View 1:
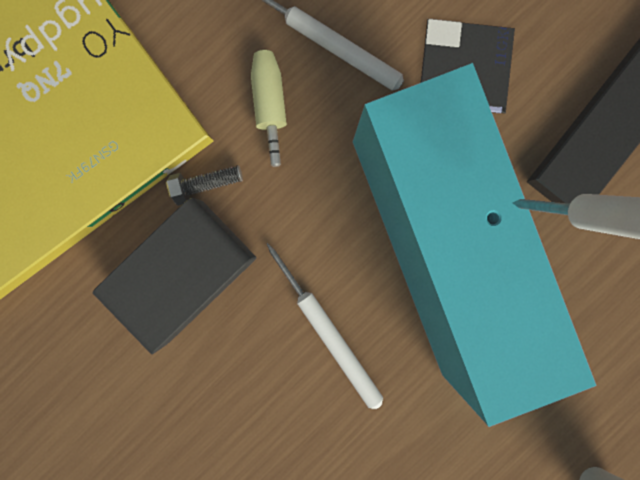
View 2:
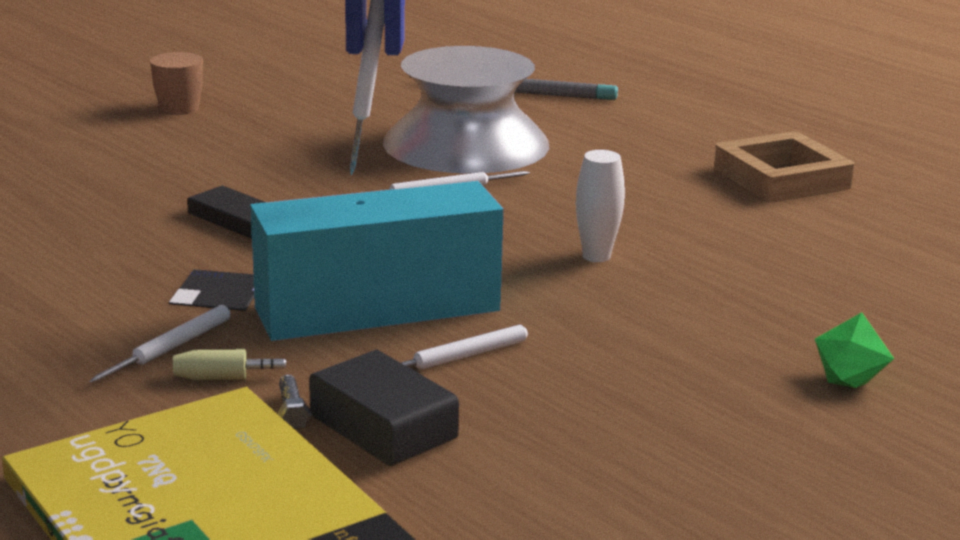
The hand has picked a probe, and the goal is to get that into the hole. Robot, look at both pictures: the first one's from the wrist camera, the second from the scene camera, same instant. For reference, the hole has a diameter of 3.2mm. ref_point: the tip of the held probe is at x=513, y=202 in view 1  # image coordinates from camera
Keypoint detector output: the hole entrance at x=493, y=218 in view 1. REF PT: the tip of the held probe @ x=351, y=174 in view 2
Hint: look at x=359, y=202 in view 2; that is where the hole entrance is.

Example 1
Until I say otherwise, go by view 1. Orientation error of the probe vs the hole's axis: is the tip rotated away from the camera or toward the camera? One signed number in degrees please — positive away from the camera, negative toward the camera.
-4.7
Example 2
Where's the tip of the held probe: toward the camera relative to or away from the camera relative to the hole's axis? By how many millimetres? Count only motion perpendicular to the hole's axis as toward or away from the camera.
0.6 mm away
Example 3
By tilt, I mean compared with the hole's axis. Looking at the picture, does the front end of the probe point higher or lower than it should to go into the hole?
higher
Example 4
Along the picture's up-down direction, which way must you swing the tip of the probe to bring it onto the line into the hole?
Downward
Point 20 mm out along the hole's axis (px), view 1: x=532, y=213
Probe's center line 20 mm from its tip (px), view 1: x=572, y=209
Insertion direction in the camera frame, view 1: [0.00, 0.00, 1.00]
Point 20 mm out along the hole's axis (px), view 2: x=359, y=151
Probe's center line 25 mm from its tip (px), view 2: x=361, y=109
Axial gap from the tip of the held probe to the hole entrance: 10.8 mm
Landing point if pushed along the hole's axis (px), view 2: x=351, y=202
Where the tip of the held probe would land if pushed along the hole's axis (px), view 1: x=494, y=206
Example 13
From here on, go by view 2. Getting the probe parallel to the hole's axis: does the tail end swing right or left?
Left
